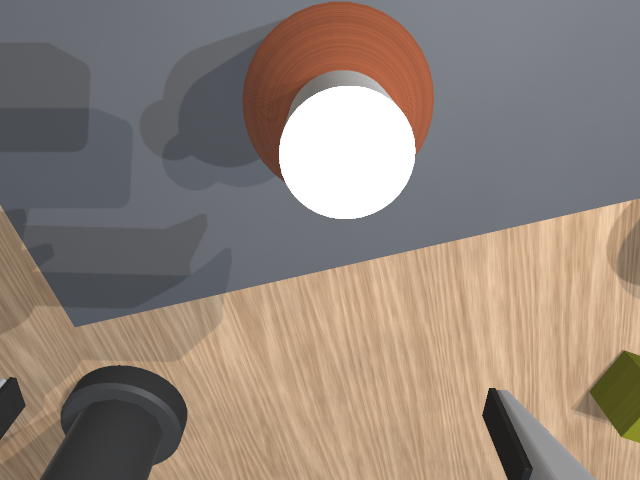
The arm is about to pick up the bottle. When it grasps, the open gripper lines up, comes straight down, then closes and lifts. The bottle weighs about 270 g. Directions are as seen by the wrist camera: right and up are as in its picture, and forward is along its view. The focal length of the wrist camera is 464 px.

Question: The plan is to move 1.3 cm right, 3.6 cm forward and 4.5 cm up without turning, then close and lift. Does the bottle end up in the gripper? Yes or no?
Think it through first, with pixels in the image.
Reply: Open fingertips: (161, 172) and (483, 181)
Their height above the table: 15.3 cm
Way in: clear.
The fingers overlap it by 2.3 cm from their tips.
They only catch its edge, so the first finger pushes it aside.
Answer: No

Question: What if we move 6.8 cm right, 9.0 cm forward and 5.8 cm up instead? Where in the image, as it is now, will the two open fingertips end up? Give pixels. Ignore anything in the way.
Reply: (357, 157) and (579, 164)

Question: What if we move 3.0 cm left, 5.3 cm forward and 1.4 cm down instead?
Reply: (34, 381) and (320, 387)
